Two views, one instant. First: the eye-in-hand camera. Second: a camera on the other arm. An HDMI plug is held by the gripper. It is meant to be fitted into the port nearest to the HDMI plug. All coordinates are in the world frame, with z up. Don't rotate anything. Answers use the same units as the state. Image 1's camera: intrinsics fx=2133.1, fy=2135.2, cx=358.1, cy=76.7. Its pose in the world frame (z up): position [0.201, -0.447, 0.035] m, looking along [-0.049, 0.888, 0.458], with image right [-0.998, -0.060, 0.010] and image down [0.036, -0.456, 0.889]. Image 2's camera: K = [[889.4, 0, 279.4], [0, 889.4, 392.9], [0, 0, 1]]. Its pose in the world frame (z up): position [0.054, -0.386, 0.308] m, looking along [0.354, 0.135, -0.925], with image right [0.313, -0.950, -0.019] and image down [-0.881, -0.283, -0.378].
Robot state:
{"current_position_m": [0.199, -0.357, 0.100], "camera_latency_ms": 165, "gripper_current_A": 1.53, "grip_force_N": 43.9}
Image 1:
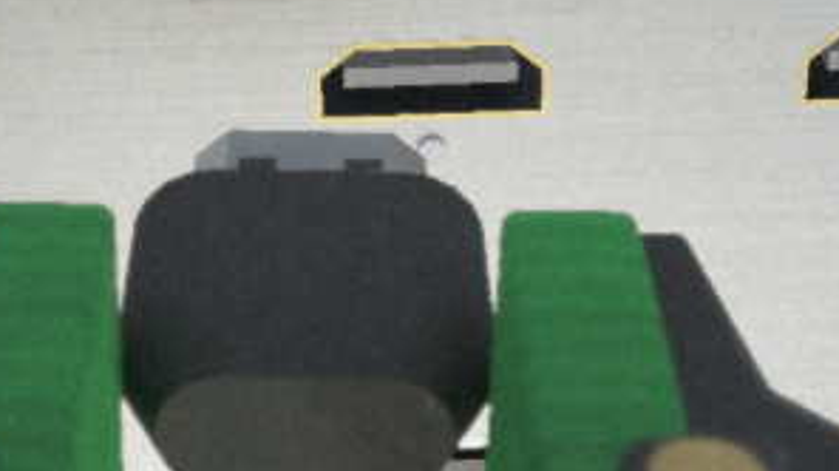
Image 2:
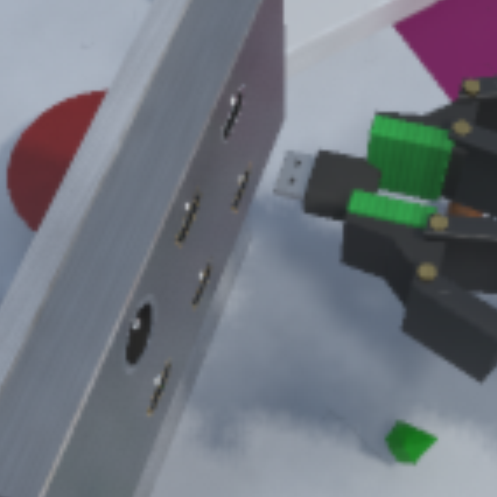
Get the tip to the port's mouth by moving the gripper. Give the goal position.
[0.191, -0.348, 0.099]
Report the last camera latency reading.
165 ms
